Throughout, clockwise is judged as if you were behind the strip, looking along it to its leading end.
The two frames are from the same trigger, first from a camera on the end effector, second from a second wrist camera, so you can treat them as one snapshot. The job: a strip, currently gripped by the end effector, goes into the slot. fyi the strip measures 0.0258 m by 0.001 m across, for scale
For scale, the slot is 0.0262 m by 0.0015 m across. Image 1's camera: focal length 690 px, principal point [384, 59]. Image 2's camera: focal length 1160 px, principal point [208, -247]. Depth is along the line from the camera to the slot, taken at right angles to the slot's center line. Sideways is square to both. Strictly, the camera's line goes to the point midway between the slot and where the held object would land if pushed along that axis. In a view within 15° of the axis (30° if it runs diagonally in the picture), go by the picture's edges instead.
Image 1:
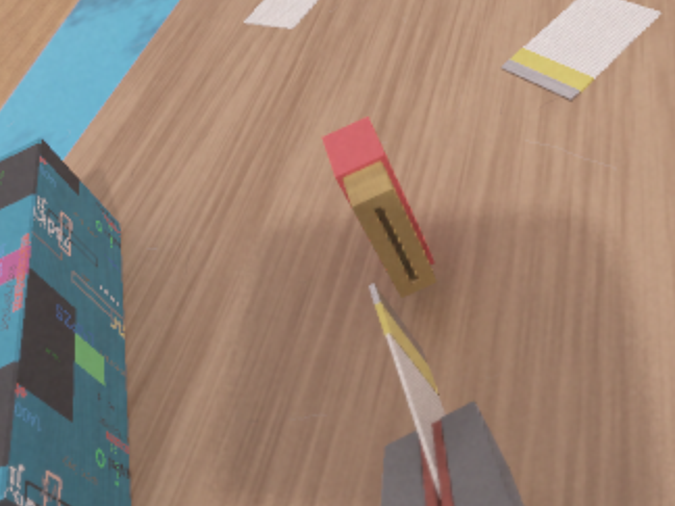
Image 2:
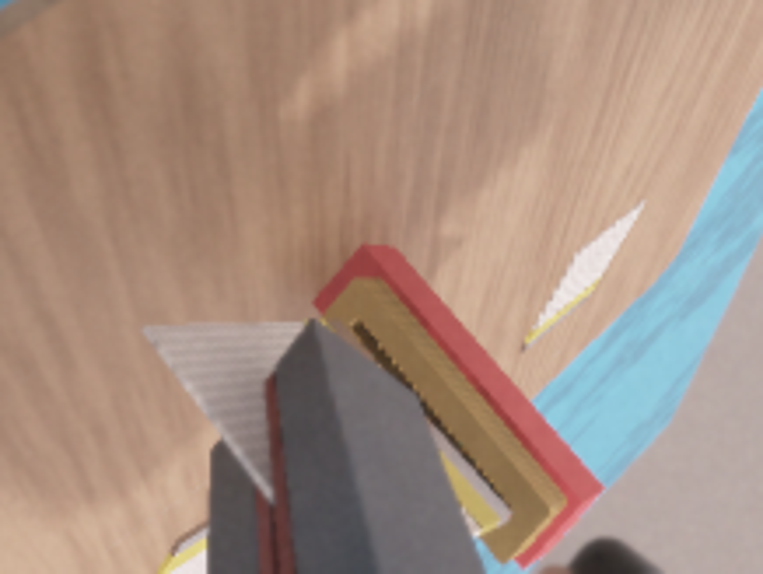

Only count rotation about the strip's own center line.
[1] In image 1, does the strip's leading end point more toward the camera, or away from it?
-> Away
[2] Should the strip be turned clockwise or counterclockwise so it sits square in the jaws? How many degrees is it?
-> 0.0 degrees
